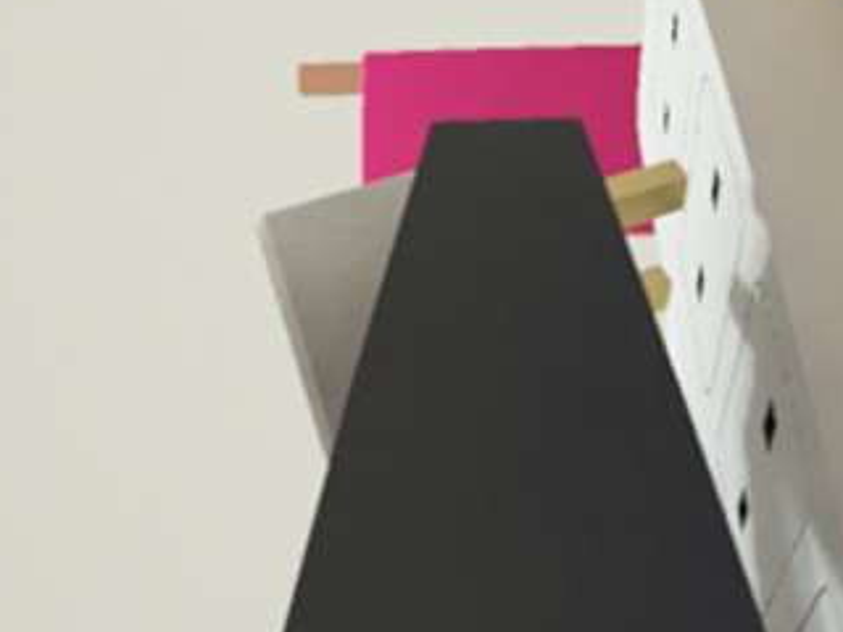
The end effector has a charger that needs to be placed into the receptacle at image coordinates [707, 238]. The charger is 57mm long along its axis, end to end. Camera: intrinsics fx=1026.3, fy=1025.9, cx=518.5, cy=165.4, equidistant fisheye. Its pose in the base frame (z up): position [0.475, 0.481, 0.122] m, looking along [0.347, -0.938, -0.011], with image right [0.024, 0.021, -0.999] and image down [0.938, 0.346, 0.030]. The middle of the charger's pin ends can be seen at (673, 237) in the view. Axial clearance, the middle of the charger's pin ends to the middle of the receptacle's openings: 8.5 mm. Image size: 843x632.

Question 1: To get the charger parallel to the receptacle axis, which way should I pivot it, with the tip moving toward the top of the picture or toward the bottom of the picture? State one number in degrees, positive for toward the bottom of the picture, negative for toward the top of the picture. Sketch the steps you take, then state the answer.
Tip at (673, 237)
50 mm back along its center line: (340, 344)
If it were straight, that would be at (328, 247)
The difference has a component of 93.6 px toward the bottom of the picture
At about 7.18 px/mm, that's 93.6 / 7.18 = 13.0 mm
Its rear end leans asin(13.0 / 50) = 15° that way, so its tip points toward the top of the picture
Final answer: 15
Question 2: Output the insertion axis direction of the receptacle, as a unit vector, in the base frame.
[0.00, 0.00, -1.00]
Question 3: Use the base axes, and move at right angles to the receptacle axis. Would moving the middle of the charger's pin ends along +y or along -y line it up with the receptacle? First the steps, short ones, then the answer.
Move toward the bottom of the picture ≈ 0.4 mm, along [0.91, 0.42, 0.00]
Move to the far side ≈ 17.7 mm, along [0.42, -0.91, 0.00]
y: 0.4 × 0.42 + 17.7 × -0.91 = -15.9 mm
Final answer: -y
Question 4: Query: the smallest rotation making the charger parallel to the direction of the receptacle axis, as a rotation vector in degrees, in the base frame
[19, -8, 0]
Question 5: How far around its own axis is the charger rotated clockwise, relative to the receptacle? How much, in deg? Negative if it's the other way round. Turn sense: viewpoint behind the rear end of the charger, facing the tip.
2
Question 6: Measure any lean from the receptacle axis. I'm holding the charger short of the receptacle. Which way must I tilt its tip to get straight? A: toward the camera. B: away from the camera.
A
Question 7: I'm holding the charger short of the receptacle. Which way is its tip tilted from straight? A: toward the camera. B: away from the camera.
B
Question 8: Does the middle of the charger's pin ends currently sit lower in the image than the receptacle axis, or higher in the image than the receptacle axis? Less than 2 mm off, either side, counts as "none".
none
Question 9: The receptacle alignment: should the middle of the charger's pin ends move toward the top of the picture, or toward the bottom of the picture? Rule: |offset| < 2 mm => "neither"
neither
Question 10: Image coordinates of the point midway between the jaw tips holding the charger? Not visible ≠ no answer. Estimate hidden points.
(510, 273)
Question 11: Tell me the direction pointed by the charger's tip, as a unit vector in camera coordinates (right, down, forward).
[0.92, -0.27, 0.28]
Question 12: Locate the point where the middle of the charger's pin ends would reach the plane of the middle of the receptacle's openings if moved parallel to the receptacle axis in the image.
(730, 234)
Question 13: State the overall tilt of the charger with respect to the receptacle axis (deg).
21°
